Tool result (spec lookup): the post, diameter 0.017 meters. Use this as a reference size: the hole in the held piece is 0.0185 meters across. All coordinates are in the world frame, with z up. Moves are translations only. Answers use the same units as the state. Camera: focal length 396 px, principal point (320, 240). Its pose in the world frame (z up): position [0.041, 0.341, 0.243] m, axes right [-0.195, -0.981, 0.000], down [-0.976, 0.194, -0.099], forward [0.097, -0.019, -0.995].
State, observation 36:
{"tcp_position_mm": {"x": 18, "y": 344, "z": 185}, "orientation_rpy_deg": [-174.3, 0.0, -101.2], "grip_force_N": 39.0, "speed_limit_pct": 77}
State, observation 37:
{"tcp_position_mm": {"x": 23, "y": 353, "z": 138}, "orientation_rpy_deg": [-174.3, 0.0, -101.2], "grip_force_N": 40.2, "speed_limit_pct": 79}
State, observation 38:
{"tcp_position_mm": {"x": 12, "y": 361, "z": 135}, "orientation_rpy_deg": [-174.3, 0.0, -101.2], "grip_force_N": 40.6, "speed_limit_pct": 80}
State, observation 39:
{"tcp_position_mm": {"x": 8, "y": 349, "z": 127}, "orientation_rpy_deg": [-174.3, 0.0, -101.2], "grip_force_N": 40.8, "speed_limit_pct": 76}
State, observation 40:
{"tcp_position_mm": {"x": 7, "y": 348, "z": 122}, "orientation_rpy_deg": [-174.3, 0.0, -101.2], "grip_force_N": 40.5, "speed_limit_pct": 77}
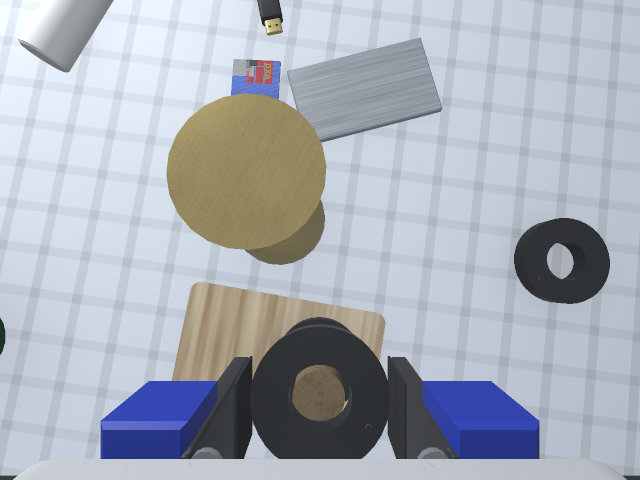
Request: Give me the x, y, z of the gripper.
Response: {"x": 7, "y": 348, "z": 122}
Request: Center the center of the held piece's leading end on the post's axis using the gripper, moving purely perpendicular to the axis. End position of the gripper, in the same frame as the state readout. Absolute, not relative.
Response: {"x": 3, "y": 349, "z": 122}
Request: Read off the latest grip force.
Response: 40.5 N
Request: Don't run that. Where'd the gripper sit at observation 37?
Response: {"x": 23, "y": 353, "z": 138}
